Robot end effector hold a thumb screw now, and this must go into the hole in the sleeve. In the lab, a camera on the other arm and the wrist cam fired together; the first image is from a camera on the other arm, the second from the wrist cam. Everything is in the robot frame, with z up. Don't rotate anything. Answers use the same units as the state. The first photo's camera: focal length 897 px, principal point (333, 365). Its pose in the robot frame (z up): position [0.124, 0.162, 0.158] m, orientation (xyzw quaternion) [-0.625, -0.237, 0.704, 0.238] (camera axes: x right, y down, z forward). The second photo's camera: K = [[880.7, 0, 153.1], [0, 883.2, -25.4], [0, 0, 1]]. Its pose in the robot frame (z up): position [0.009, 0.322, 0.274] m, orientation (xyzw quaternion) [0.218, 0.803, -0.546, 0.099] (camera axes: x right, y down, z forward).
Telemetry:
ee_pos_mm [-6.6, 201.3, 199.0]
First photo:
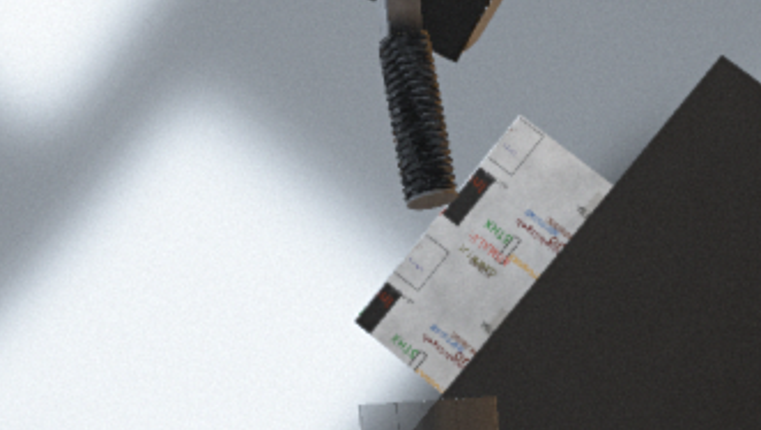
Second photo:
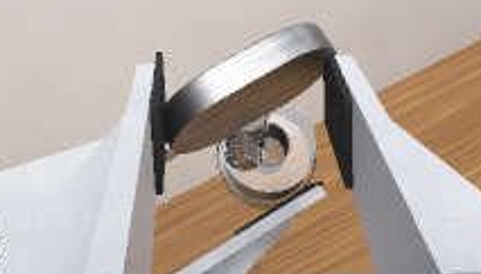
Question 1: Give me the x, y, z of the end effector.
[-6.6, 201.3, 199.0]

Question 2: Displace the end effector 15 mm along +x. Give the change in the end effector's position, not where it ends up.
[15.0, 0.0, 0.0]
